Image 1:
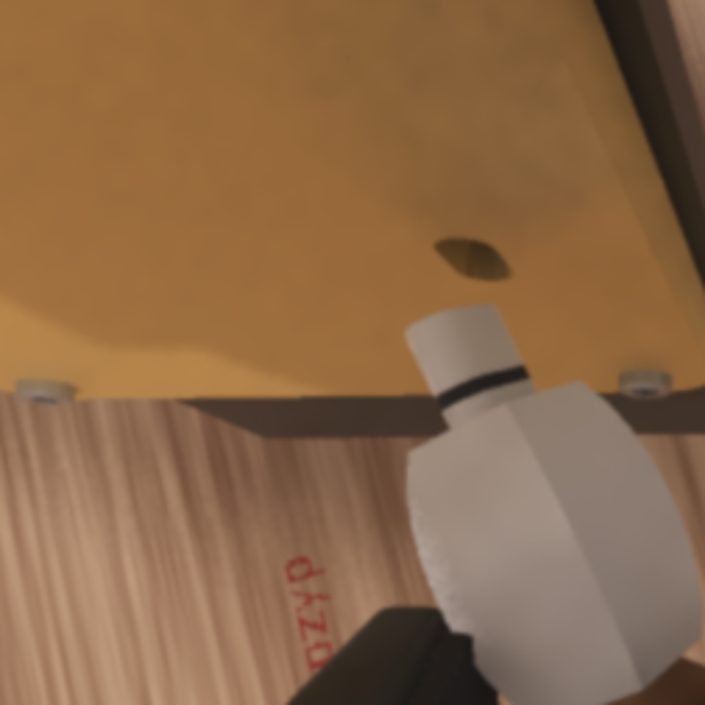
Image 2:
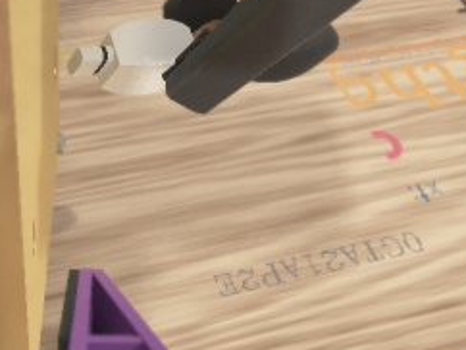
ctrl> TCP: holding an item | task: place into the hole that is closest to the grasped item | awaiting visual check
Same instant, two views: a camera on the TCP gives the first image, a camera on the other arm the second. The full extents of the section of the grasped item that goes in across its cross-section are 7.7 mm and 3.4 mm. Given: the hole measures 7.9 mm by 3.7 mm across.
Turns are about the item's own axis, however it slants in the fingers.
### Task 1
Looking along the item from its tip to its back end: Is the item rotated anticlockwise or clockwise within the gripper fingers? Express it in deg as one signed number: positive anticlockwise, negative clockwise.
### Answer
-19.7
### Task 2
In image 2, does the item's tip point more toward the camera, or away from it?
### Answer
toward
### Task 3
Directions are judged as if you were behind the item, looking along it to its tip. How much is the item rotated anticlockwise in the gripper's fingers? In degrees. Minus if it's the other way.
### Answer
19.7
